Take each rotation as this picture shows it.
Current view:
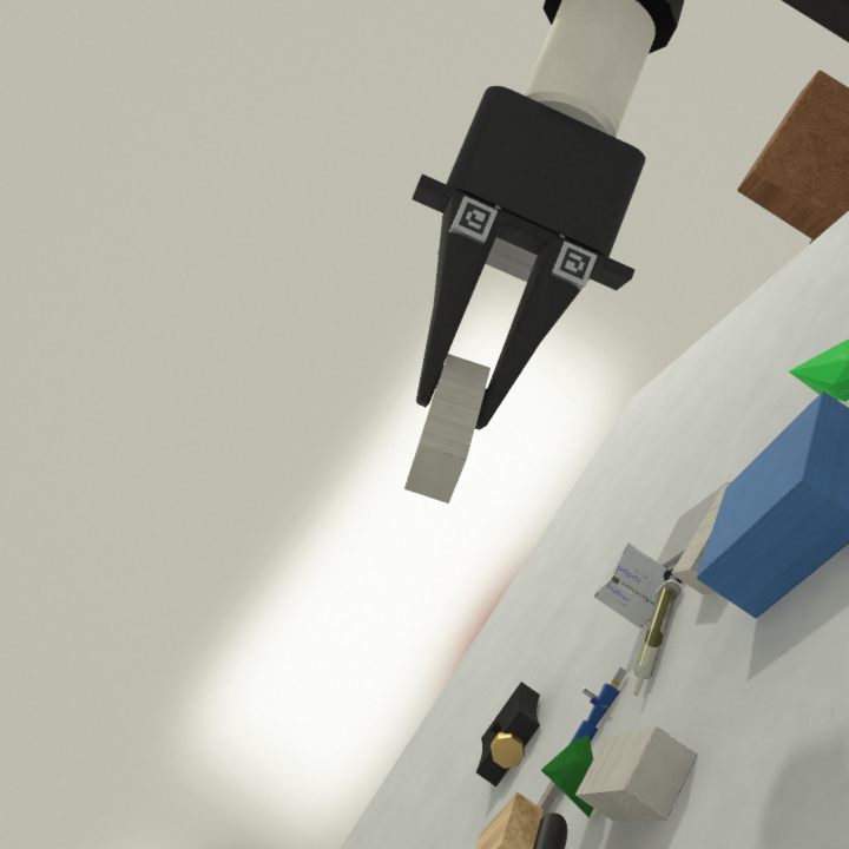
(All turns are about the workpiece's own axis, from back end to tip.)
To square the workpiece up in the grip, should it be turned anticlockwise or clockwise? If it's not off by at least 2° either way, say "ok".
Clockwise
